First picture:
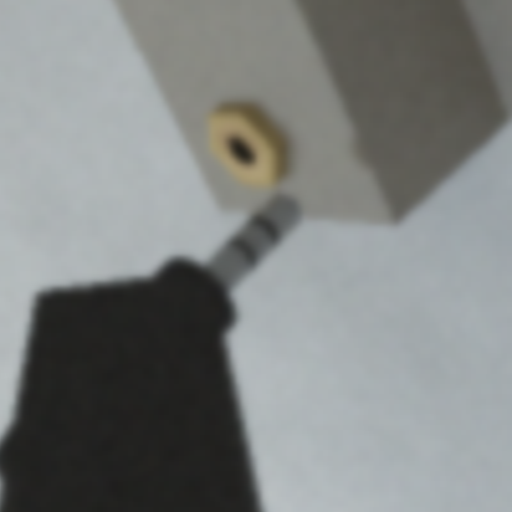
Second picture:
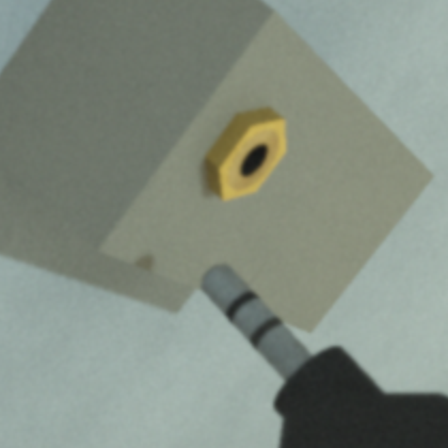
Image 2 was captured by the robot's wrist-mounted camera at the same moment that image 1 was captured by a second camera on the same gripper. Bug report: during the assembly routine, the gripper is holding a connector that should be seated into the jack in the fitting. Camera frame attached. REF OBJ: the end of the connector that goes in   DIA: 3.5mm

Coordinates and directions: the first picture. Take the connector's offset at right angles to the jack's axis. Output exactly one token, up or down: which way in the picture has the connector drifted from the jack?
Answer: down
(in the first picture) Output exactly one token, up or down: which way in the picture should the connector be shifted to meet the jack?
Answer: up
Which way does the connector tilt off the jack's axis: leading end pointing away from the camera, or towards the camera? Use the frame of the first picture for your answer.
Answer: Away
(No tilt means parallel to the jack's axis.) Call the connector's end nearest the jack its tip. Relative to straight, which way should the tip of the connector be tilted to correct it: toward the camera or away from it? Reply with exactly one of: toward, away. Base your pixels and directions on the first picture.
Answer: toward
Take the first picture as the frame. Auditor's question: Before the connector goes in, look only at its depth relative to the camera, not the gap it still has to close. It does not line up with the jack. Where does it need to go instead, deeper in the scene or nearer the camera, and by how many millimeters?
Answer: Deeper in the scene, 8 mm
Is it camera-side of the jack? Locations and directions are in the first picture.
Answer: Yes.
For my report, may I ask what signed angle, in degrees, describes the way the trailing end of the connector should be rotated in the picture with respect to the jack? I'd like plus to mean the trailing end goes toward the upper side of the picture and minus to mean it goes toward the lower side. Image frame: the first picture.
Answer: +3°
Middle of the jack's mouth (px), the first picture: (241, 150)
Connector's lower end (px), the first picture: (290, 205)
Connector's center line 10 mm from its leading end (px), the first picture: (226, 268)
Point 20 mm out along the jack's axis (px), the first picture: (99, 267)
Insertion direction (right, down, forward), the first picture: [0.69, -0.64, 0.33]
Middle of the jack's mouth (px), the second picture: (253, 160)
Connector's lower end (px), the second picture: (212, 274)
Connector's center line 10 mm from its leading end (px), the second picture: (280, 348)
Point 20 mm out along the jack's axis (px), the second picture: (407, 287)
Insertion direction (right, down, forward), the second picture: [-0.72, -0.64, 0.26]
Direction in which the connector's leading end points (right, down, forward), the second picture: [-0.66, -0.71, 0.24]
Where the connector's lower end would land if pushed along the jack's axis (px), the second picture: (175, 242)
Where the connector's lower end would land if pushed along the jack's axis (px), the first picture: (324, 176)
